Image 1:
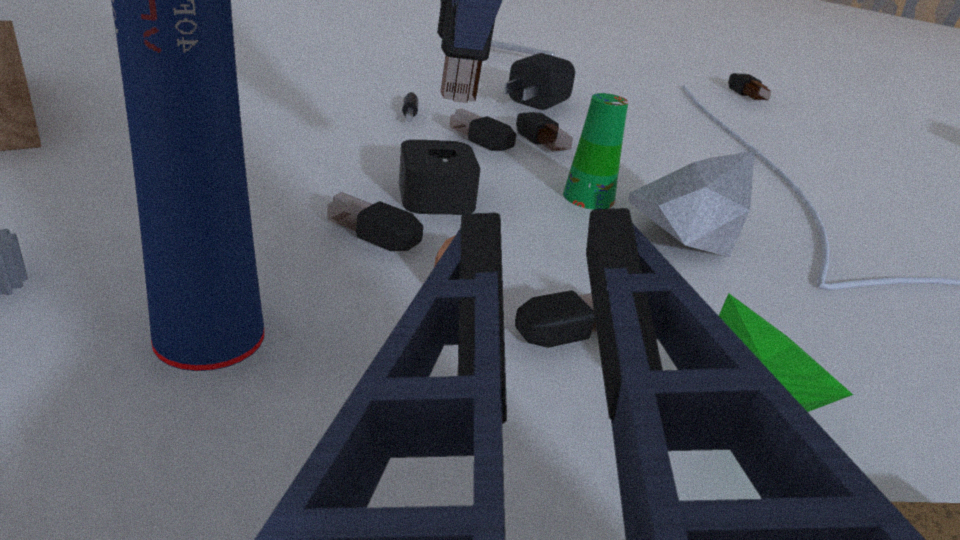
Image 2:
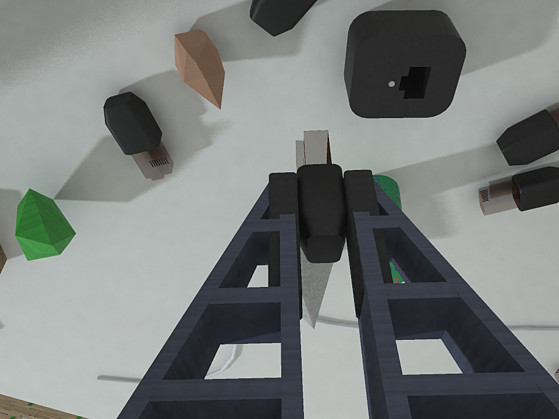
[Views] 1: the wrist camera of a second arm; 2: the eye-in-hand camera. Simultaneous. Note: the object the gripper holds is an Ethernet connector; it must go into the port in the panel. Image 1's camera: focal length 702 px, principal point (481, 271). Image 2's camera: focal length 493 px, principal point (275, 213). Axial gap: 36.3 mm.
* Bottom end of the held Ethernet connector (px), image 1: (457, 97)
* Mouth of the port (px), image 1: (442, 152)
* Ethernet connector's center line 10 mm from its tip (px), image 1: (462, 69)
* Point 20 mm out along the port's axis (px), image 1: (446, 106)
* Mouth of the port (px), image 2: (417, 83)
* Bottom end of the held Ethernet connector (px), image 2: (315, 146)
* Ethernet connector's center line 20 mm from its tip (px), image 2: (319, 198)
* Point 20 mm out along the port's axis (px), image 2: (430, 117)
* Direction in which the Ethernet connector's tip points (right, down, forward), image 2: [0.00, -0.75, 0.66]
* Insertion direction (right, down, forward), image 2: [-0.01, -0.72, 0.70]
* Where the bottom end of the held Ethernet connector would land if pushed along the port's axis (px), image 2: (307, 78)
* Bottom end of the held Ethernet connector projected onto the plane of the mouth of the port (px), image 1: (448, 190)

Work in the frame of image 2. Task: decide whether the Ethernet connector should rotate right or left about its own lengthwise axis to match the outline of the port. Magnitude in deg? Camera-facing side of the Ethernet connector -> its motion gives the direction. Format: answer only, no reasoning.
Right, 2.2°

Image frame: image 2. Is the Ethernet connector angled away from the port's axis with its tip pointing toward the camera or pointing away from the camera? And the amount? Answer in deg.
Toward, 2.5°

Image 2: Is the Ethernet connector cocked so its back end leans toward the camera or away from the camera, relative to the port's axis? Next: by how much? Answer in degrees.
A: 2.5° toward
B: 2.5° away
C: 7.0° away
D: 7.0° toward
B

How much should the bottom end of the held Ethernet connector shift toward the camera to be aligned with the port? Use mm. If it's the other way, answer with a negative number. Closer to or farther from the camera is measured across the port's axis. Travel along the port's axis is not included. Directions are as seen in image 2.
-14

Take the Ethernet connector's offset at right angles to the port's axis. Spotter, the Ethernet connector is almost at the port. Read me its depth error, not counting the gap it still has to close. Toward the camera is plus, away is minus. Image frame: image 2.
+14 mm
